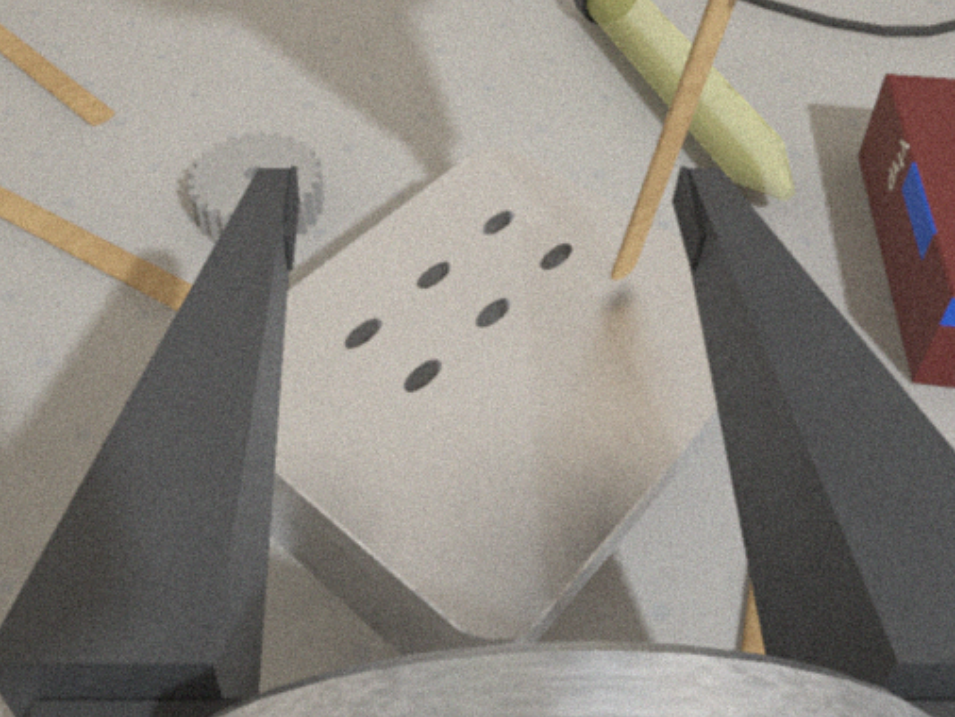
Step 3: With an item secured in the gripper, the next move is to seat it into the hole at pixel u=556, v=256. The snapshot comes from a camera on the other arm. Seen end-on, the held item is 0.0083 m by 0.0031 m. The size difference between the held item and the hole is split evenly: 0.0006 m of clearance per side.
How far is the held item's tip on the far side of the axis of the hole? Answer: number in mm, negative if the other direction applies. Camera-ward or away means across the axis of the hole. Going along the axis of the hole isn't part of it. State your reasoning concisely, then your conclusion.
Bottom at (623, 268), hole at (556, 256)
Gap along the axis ≈ 4.2 mm
Pushed straight in, it lands at (621, 283)
Its miss has a component of 17.2 px nearer to the camera
Scale that way ≈ 3.52 px/mm
Offset = 17.2 / 3.52 = 4.9 mm
Final answer: -4.9
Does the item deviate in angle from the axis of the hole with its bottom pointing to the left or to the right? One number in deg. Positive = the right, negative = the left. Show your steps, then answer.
Bottom at (623, 268)
50 mm back along its center line: (695, 74)
If it were straight, that would be at (658, 57)
The difference has a component of 37.9 px to the right
At about 6.27 px/mm, that's 37.9 / 6.27 = 6.0 mm
Its rear end leans asin(6.0 / 50) = 7° that way, so its bottom points to the left
Final answer: -7
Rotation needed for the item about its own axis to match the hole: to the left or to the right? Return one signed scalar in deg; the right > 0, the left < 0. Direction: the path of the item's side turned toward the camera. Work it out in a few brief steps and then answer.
Across its bottom, its midline runs from (617, 263) to (630, 272)
Matched to the hole, that would run from (617, 264) to (630, 272)
So it's rolled about 1° to the left
Final answer: 1
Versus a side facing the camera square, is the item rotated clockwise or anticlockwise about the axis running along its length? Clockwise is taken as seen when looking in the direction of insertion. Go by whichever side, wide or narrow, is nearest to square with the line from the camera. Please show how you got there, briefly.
Across its bottom, its midline runs from (617, 263) to (630, 272)
Square to the camera, that would run from (616, 265) to (631, 271)
So it's rolled about 20° clockwise
Final answer: clockwise
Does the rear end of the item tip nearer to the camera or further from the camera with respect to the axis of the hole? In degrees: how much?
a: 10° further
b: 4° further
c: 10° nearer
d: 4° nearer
d
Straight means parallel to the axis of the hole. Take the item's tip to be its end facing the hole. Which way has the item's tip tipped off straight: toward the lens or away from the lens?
Away from the lens, by 4°.
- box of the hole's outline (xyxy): [539, 243, 572, 269]
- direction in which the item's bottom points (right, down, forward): [-0.08, 0.69, 0.72]
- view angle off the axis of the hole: 45°
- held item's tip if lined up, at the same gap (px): (557, 241)
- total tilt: 8°
